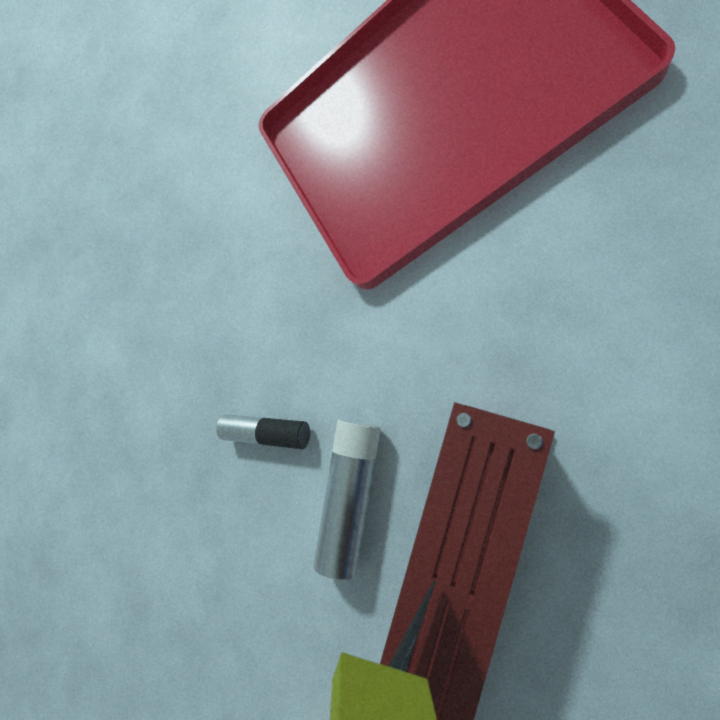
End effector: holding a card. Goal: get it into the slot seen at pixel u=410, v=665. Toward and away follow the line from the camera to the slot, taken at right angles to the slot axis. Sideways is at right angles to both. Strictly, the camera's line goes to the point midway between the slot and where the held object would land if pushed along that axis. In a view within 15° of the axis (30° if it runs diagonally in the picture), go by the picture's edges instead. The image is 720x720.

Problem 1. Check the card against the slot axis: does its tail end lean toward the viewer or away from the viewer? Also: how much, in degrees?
0°
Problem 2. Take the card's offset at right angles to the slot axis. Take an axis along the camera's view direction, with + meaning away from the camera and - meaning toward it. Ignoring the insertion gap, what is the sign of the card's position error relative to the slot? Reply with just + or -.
-
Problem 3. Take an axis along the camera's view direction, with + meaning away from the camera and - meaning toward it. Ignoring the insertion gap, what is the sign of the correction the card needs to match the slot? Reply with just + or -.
+
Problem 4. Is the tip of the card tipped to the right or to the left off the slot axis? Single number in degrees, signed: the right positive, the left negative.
-1
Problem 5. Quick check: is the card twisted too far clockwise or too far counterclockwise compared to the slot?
clockwise
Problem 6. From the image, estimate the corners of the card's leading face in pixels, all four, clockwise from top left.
(432, 583), (435, 584), (390, 718), (388, 717)
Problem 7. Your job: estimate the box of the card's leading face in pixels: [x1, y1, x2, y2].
[388, 583, 435, 718]
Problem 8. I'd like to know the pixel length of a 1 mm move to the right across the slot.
3.0
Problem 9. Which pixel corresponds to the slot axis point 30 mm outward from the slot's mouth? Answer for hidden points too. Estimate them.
(385, 716)
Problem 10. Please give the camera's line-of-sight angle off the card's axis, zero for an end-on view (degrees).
30
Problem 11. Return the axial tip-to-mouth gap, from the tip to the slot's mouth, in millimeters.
4.1
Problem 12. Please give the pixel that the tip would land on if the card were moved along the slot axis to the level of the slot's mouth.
(414, 645)
